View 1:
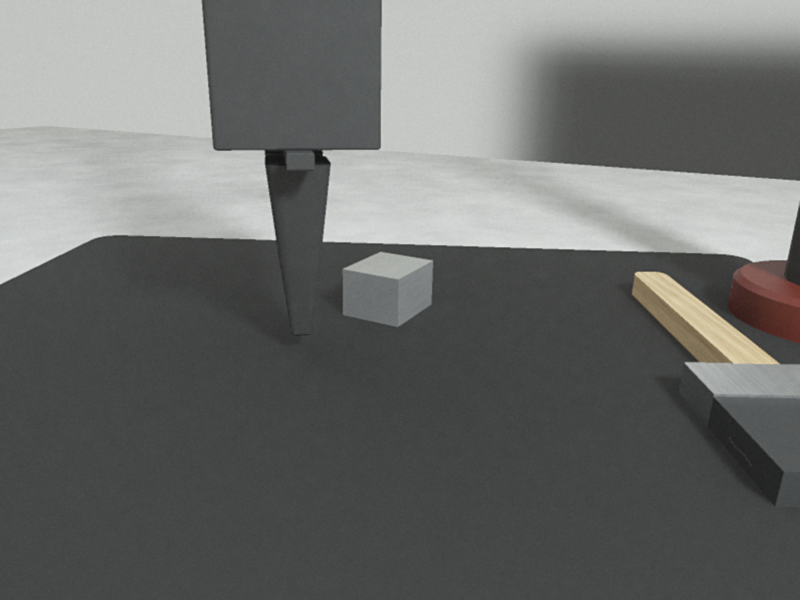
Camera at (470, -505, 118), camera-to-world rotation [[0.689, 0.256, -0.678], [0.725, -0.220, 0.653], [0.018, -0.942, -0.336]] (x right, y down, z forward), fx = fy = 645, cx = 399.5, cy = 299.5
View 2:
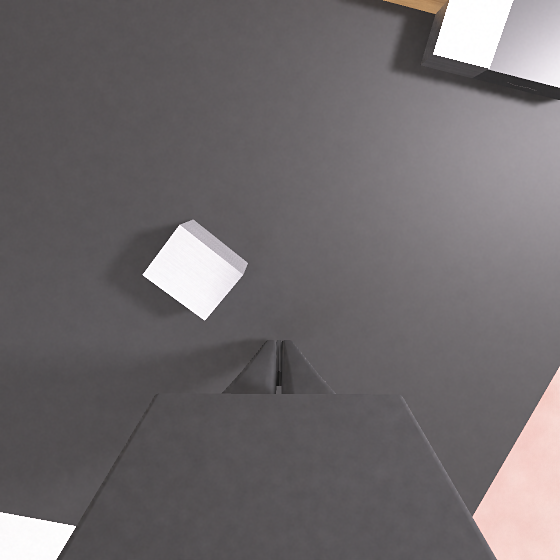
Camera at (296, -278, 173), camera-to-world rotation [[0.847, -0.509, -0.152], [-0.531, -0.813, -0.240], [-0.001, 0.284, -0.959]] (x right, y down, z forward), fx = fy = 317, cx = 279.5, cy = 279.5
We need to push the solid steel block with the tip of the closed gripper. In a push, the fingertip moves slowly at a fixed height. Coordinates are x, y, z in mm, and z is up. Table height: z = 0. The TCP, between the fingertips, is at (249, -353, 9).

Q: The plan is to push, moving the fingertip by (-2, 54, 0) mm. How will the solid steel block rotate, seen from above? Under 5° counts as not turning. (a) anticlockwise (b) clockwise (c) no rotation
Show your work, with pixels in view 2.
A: The push goes from (279, 346) to (222, 271).
In view 2, it goes mostly up.
The center of mass is at (198, 268).
The push's line passes right of the center of mass.
Pushing up, right of the center of mass, turns it counterclockwise.
Answer: a
